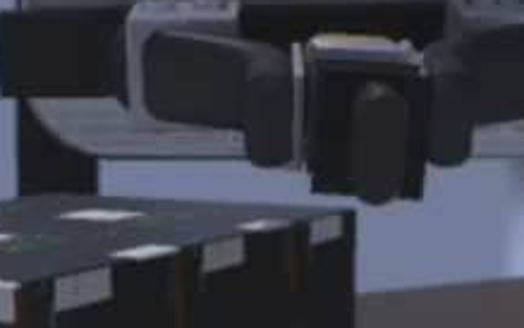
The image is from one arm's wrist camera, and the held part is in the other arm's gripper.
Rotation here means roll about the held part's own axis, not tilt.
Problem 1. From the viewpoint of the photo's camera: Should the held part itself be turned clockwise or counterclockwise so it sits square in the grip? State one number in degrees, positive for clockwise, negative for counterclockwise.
-4
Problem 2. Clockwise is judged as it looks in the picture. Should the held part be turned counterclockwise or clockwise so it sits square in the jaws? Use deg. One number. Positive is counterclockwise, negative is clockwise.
4
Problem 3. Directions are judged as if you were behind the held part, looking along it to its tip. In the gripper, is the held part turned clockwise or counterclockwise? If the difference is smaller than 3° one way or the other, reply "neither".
counterclockwise
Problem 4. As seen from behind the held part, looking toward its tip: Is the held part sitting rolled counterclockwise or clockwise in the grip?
counterclockwise
